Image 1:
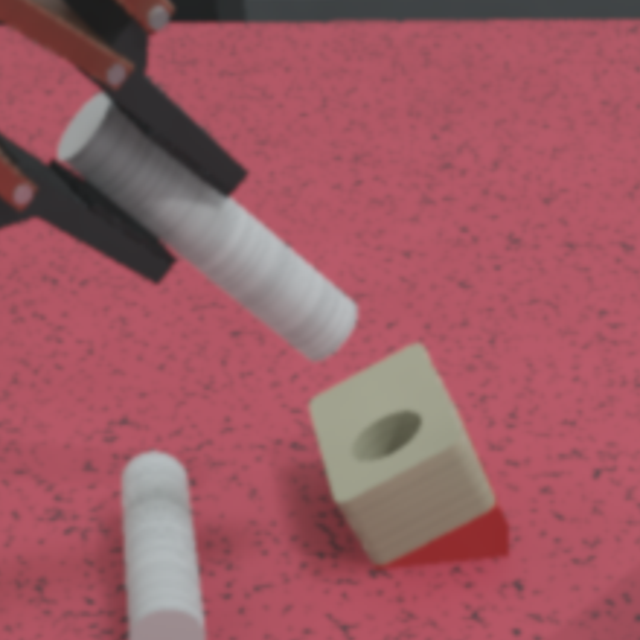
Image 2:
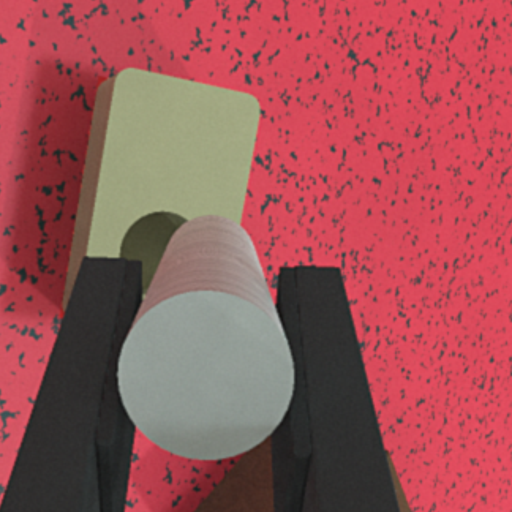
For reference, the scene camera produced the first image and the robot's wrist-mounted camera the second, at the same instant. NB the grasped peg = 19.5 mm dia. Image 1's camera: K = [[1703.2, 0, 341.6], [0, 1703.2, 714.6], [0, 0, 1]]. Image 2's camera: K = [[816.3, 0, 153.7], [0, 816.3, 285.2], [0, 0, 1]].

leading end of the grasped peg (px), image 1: [331, 331]
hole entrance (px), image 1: [386, 435]
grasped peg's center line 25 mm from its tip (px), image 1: [265, 277]
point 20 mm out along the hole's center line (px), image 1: [354, 379]
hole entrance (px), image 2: [162, 255]
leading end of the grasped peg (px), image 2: [210, 260]
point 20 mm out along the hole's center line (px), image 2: [184, 262]
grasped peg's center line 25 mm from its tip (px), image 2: [209, 279]
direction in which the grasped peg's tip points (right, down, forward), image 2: [0.07, -0.18, 0.98]
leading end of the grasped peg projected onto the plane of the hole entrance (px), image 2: [166, 247]
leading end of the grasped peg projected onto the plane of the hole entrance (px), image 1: [387, 431]
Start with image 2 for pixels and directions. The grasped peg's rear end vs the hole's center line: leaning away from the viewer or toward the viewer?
toward
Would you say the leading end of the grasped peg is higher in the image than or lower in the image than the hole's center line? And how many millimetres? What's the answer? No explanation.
2.2 mm higher
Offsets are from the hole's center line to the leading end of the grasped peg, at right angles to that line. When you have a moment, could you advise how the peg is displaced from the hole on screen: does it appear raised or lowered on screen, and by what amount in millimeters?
Raised, 2.2 mm
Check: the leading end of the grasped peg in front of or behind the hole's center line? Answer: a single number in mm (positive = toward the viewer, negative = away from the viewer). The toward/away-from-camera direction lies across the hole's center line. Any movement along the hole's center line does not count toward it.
-0.5
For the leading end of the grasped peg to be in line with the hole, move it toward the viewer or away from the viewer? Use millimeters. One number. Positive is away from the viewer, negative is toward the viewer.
-0.5
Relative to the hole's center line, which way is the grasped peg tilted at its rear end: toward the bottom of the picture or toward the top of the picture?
down
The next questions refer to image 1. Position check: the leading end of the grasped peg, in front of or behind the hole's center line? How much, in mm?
2.1 mm behind
